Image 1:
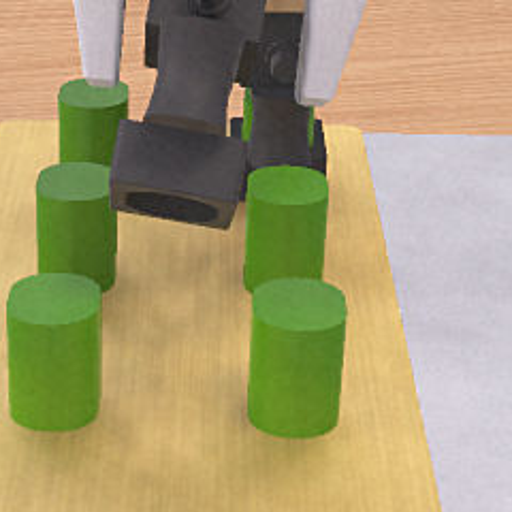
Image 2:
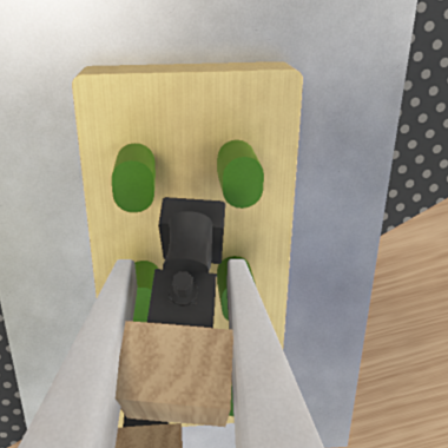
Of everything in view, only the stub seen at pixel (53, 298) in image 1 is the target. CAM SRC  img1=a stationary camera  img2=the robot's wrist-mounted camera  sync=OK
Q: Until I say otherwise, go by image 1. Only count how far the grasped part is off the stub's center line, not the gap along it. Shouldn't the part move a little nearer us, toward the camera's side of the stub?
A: Yes
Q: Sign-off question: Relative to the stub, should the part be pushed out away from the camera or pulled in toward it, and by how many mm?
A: In toward the camera, 5 mm
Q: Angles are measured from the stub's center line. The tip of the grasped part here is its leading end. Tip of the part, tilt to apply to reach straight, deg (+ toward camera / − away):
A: -31.4°
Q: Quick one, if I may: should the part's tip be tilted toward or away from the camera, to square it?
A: Away
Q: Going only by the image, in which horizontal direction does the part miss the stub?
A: Rightward
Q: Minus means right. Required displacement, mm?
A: 18 mm
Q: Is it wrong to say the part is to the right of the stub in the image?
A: No
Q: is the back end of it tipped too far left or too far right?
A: right
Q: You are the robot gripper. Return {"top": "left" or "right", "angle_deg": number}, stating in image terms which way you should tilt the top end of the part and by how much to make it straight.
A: {"top": "left", "angle_deg": 10.2}
